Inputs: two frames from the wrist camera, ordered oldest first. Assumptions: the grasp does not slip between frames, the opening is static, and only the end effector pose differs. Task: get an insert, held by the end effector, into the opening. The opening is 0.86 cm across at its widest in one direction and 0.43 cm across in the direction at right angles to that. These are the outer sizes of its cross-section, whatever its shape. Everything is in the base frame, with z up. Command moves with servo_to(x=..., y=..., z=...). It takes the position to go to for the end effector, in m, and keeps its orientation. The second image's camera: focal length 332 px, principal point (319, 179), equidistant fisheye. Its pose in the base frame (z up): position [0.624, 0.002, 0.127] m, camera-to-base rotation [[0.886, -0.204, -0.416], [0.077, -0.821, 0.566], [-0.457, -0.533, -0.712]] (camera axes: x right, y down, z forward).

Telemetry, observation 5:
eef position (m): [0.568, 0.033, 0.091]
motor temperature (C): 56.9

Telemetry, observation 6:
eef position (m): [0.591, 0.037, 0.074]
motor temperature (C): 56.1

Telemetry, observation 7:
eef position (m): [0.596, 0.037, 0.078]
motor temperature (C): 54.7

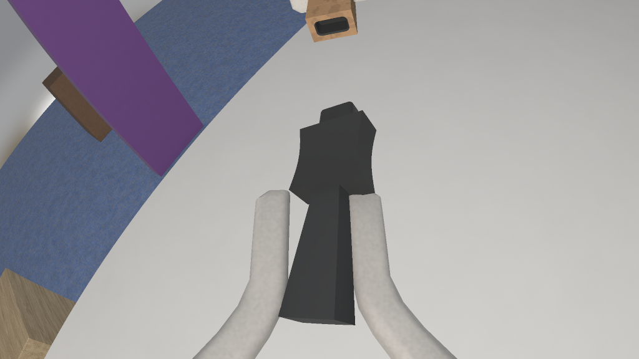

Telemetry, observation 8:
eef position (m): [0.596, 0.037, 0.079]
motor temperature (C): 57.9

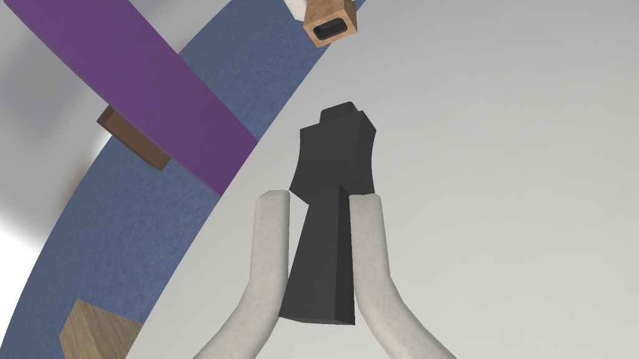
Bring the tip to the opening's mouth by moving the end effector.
servo_to(x=0.594, y=0.067, z=0.084)
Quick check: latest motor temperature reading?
57.9 C
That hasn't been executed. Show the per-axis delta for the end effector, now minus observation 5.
[0.028, 0.004, -0.012]
